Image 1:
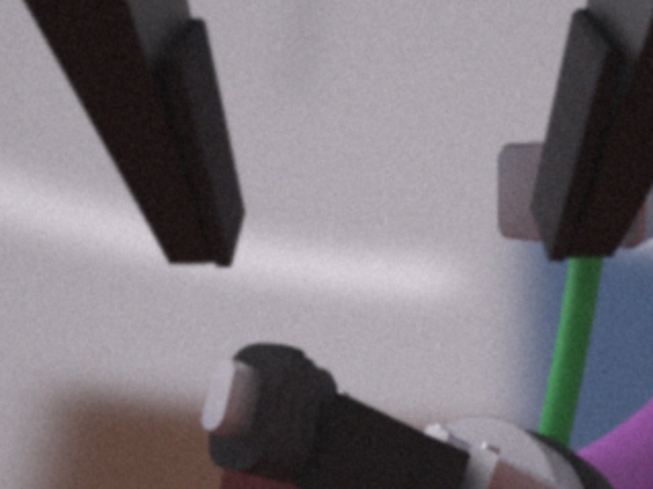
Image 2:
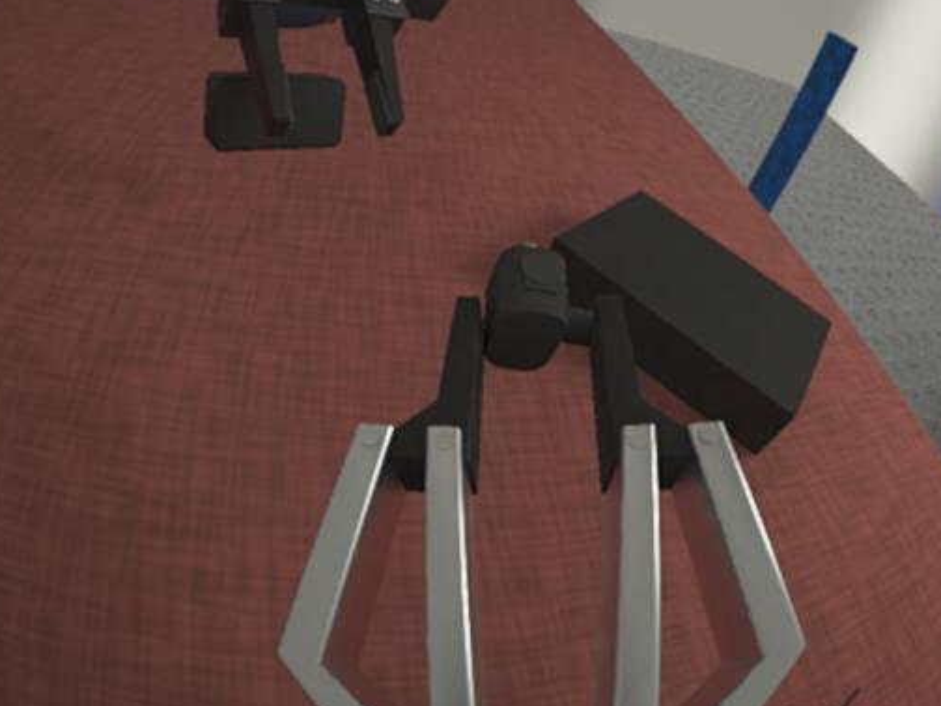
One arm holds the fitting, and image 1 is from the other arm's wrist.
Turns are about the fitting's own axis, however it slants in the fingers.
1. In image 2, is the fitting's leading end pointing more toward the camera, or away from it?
away
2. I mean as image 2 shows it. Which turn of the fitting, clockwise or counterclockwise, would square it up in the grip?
counterclockwise
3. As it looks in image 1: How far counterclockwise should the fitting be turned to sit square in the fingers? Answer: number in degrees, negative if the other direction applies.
-17
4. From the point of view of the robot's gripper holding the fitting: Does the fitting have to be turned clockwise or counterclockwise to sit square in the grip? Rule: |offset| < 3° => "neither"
counterclockwise
